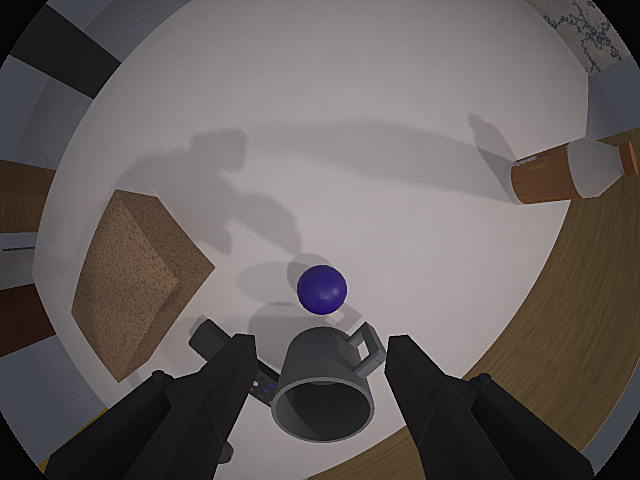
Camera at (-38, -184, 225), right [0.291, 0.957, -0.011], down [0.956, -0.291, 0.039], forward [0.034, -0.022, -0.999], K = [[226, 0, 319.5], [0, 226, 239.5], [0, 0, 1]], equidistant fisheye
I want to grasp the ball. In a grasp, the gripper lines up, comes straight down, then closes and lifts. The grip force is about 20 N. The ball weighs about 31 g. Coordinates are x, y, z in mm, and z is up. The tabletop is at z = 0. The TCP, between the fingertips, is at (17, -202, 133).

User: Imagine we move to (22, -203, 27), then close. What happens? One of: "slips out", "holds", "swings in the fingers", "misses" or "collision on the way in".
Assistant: holds
